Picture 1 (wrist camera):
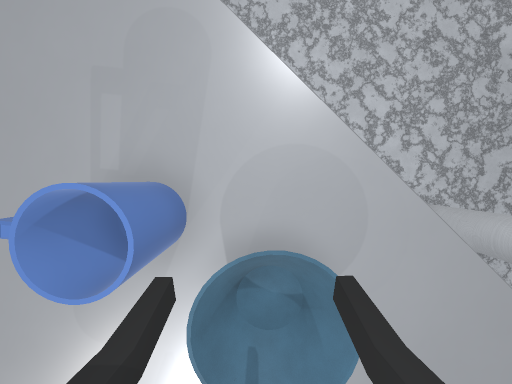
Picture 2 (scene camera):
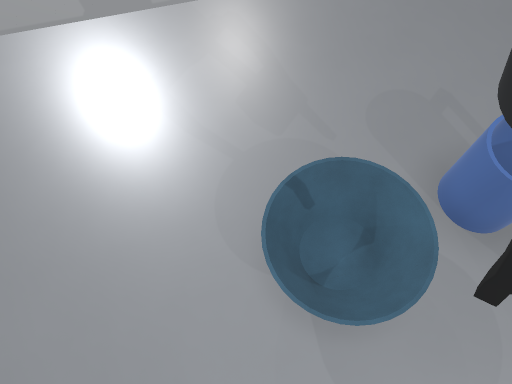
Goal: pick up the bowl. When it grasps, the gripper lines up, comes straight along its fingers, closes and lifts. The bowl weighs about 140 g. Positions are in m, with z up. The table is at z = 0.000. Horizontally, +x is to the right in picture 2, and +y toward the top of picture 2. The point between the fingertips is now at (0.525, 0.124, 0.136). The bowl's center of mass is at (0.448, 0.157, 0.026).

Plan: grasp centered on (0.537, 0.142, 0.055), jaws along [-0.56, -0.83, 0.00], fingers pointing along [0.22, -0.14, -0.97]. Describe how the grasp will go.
The fingers miss it, and close on air.
